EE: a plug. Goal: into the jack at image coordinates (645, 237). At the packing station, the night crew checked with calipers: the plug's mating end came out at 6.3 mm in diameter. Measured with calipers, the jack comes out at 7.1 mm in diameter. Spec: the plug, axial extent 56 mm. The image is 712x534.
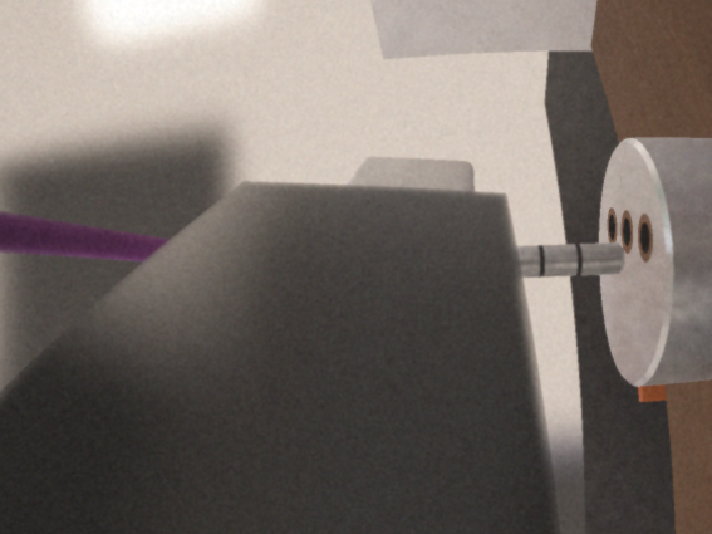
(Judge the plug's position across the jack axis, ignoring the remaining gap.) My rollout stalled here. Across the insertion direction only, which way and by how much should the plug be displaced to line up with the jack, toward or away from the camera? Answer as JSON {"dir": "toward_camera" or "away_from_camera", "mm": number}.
{"dir": "away_from_camera", "mm": 9.2}
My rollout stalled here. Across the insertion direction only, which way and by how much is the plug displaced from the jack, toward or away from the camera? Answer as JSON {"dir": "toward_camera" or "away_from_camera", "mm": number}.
{"dir": "toward_camera", "mm": 9.2}
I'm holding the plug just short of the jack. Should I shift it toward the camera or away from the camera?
I should shift it away from the camera.
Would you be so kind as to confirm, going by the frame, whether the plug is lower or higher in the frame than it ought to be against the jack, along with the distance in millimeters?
Lower, 4.1 mm
